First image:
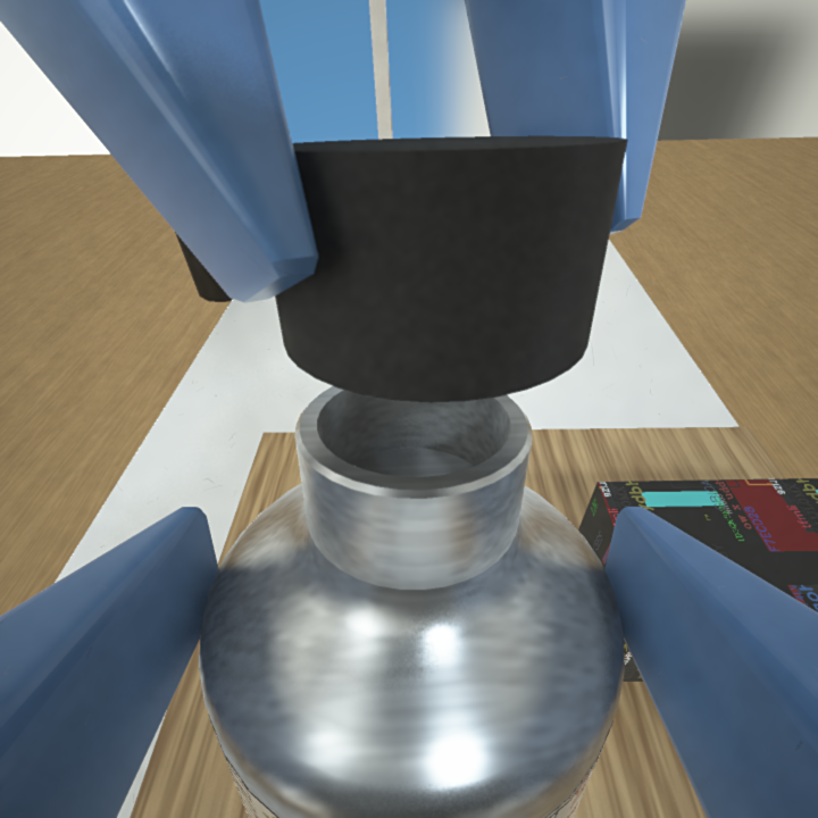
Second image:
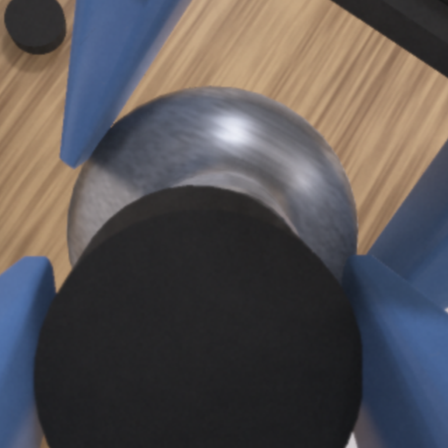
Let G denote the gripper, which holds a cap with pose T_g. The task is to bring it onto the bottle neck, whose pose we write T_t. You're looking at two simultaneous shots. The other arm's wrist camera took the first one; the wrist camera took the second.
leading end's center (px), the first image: (433, 327)
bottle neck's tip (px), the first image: (413, 416)
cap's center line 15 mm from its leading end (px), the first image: (434, 181)
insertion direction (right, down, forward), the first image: [-0.01, 0.87, 0.49]
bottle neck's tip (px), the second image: (217, 276)
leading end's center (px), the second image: (194, 309)
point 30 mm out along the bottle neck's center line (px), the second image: (228, 372)
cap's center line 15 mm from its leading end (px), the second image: (199, 359)
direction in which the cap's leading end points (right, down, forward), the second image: [-0.04, -0.01, 1.00]
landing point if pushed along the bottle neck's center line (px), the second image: (195, 284)
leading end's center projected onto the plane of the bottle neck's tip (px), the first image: (431, 404)
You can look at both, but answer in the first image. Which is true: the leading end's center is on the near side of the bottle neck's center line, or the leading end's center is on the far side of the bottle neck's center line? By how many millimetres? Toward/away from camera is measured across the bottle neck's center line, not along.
far side, 3 mm
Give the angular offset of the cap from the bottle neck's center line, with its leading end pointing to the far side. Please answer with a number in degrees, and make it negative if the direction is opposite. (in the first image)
+2
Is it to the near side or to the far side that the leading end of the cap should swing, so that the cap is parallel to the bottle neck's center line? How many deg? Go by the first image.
near side, 2°
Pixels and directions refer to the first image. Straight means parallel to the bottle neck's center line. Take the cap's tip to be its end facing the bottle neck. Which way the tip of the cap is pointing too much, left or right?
It points too much to the right.
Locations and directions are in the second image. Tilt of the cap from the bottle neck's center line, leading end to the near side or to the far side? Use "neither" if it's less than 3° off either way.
neither
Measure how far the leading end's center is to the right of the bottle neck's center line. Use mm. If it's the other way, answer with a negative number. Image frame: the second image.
-3
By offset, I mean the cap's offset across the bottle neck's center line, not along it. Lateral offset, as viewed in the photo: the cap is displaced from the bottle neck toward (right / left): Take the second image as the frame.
Left
